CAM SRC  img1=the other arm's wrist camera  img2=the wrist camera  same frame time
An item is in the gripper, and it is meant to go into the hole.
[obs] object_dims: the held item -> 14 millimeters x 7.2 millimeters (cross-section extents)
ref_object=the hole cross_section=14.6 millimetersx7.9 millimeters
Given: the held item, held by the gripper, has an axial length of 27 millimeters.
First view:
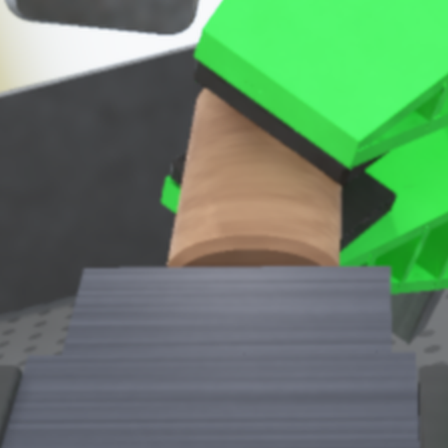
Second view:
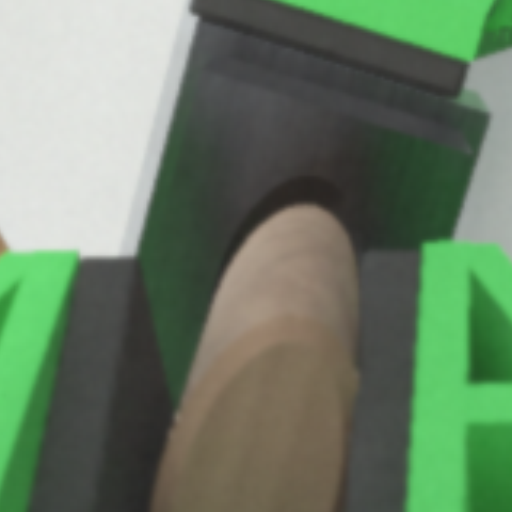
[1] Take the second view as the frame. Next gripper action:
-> It's lined up and straight, so push it straight in.
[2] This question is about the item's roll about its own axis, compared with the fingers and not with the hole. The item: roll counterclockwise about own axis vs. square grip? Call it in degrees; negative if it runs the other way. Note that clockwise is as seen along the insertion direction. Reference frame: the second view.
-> -19
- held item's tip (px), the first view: [252, 277]
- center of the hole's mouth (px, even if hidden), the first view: [247, 347]
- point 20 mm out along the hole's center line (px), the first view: [263, 195]
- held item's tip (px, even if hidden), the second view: [279, 337]
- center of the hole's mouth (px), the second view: [283, 304]
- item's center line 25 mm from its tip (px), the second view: [257, 483]
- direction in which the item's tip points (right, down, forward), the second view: [-0.08, -0.30, 0.95]
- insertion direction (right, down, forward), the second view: [-0.08, -0.31, 0.95]
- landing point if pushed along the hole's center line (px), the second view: [284, 302]
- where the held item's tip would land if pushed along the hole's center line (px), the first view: [245, 347]
